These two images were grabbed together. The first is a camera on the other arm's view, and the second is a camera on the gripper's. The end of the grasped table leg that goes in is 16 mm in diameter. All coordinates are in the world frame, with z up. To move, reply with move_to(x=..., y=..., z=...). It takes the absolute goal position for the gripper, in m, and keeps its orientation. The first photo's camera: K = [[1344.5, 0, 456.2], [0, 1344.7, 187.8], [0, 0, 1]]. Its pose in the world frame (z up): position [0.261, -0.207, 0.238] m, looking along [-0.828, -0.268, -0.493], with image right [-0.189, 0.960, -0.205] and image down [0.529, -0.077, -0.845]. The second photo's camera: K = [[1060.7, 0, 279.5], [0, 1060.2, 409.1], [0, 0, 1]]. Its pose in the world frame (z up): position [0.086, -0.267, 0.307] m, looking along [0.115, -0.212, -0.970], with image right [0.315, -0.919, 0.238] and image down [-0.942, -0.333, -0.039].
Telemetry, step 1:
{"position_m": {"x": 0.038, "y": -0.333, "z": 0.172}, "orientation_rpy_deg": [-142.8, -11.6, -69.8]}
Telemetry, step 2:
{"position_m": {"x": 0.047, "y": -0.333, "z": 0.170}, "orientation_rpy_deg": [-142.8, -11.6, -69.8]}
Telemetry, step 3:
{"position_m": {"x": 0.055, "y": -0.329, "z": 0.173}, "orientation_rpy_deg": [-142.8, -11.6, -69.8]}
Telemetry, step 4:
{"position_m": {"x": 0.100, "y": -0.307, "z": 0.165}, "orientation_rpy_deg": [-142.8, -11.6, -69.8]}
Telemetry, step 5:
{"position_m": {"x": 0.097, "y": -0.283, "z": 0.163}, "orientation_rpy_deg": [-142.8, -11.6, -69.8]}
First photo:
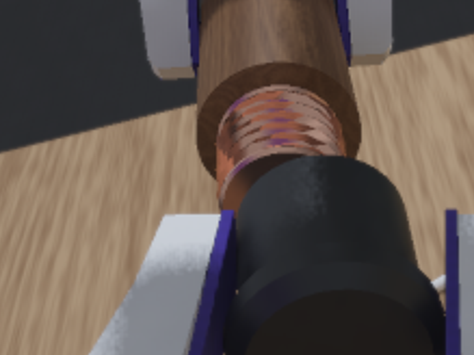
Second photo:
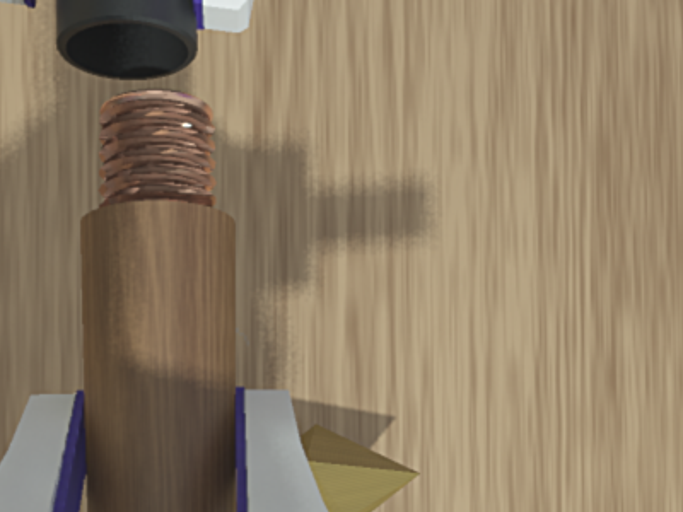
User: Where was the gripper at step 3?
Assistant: {"x": 0.055, "y": -0.329, "z": 0.173}
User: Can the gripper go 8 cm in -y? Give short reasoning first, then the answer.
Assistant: Now at {"x": 0.097, "y": -0.283, "z": 0.163}
Move by {"x": 0.000, "y": -0.080, "z": 0.000}
x: 0.097 + 0.000 = 0.097
y: -0.283 - 0.080 = -0.363
z: 0.163 + 0.000 = 0.163
Final answer: move_to(x=0.097, y=-0.363, z=0.163)
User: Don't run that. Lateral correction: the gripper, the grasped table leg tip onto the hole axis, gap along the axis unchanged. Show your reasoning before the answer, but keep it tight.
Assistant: Now at {"x": 0.097, "y": -0.283, "z": 0.163}
Move by {"x": -0.001, "y": 0.004, "z": 0.001}
x: 0.097 - 0.001 = 0.096
y: -0.283 + 0.004 = -0.279
z: 0.163 + 0.001 = 0.164
Final answer: move_to(x=0.096, y=-0.279, z=0.164)
